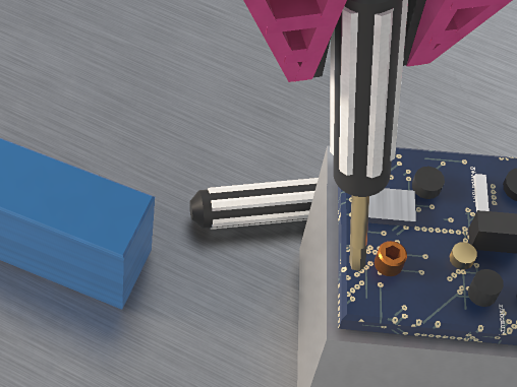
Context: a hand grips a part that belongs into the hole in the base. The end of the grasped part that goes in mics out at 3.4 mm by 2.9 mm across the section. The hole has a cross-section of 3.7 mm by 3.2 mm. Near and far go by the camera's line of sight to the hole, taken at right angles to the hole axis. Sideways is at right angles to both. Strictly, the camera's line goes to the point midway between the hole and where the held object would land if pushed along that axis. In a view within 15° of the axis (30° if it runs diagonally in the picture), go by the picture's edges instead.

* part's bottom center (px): (357, 264)
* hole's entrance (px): (393, 252)
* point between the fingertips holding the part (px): (350, 49)
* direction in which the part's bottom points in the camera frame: [0.15, 0.55, 0.82]
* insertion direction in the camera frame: [0.00, 0.57, 0.82]
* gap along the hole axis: 4 mm
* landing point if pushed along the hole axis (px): (354, 273)
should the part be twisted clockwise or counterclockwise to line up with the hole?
clockwise
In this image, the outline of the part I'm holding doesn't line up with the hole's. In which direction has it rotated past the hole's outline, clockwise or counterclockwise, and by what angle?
Counterclockwise, 16°.
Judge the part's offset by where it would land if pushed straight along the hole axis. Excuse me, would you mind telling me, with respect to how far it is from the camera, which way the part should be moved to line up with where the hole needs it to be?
Farther from the camera
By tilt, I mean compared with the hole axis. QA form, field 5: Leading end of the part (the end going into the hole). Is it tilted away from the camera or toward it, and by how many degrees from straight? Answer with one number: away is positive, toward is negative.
4°
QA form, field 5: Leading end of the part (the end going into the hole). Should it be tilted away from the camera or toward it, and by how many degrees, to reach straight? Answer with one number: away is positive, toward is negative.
-4°
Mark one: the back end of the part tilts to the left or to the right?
left
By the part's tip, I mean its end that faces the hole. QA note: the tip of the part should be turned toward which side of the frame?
Left
